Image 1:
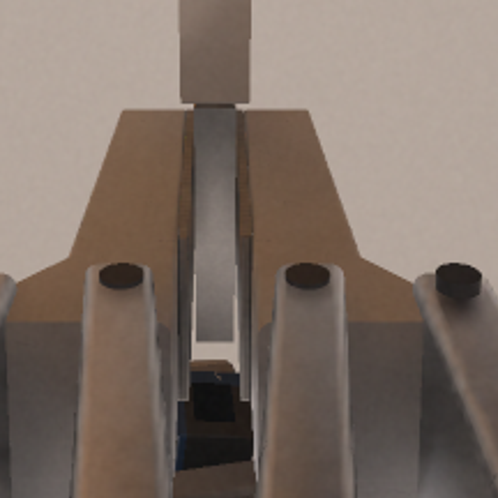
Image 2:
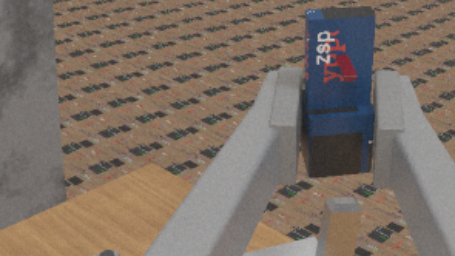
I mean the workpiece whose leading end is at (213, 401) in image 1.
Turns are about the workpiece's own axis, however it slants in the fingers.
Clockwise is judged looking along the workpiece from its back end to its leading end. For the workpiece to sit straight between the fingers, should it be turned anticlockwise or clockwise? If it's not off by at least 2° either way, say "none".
clockwise
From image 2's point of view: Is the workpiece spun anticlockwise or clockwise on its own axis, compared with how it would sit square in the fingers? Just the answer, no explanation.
anticlockwise
